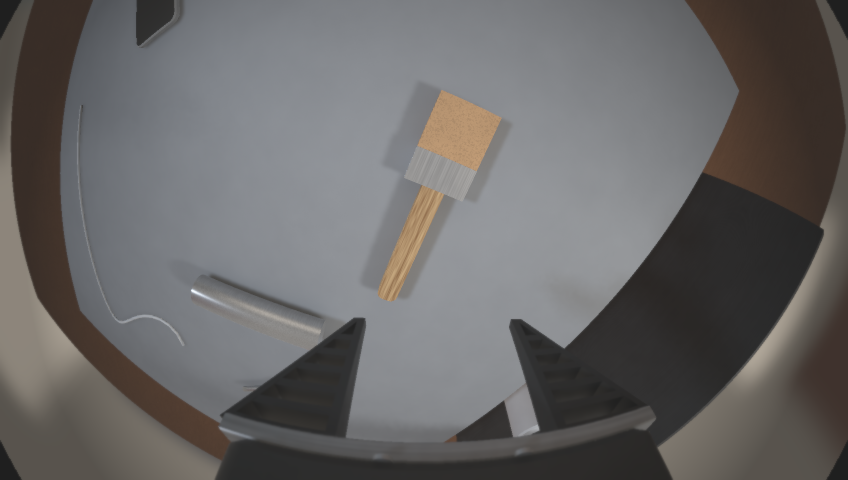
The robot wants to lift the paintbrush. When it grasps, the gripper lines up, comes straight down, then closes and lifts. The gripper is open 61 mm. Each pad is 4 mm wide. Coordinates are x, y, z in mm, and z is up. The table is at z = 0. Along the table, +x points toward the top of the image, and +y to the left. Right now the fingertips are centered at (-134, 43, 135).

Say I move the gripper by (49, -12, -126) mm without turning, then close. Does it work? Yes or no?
Yes

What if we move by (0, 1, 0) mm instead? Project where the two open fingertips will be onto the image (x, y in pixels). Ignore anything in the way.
(363, 321) and (508, 323)

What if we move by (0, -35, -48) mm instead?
(442, 265) and (544, 266)

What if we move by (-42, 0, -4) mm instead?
(376, 377) and (493, 377)

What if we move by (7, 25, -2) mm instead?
(308, 303) and (453, 309)
